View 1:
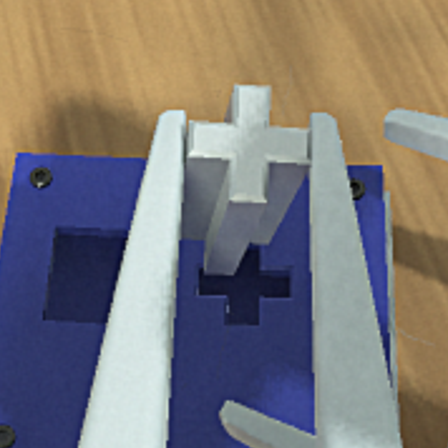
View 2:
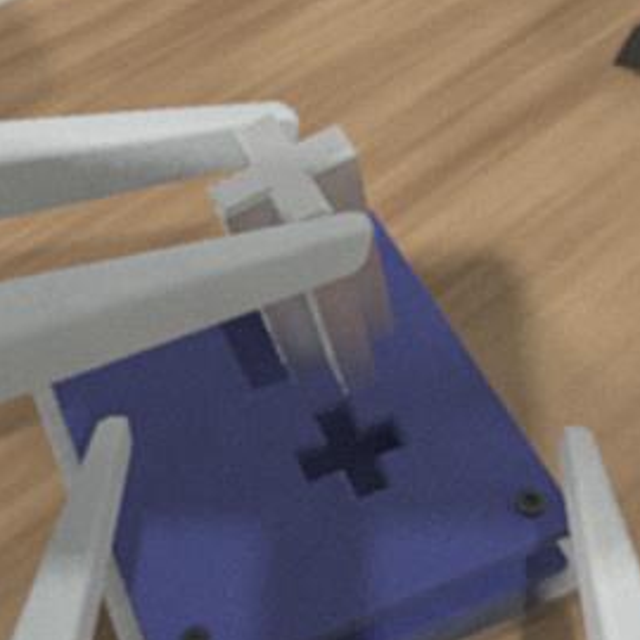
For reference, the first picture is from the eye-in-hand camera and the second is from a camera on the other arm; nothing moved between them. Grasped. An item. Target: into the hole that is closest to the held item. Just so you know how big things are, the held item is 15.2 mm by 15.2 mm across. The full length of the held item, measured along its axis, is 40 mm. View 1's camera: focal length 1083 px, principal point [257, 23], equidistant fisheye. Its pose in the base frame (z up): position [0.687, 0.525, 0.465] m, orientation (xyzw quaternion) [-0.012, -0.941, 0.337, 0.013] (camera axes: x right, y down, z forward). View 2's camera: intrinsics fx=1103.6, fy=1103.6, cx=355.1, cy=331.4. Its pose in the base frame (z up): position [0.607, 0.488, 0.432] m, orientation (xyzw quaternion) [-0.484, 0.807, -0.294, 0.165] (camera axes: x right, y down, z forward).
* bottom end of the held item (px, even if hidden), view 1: [220, 228]
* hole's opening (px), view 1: [244, 281]
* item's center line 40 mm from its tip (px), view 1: [250, 141]
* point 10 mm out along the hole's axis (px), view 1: [245, 255]
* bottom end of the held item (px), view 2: [338, 345]
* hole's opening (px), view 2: [351, 448]
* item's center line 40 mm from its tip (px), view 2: [281, 169]
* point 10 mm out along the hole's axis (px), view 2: [352, 408]
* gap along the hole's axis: 0.0195 m
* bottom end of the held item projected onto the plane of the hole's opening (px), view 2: [337, 428]
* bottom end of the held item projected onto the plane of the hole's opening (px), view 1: [221, 282]

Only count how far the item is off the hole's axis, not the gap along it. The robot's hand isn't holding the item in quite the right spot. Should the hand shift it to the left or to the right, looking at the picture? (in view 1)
It should shift it to the right.

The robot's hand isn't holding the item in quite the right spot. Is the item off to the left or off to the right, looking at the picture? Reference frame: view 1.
It's off to the left.

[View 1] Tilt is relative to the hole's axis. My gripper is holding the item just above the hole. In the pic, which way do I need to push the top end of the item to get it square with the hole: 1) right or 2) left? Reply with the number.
2

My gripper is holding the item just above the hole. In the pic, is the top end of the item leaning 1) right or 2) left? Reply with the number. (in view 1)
1

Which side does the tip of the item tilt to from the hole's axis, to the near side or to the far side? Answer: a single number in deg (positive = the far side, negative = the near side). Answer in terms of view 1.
13

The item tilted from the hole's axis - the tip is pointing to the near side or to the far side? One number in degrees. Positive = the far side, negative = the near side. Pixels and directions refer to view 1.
13
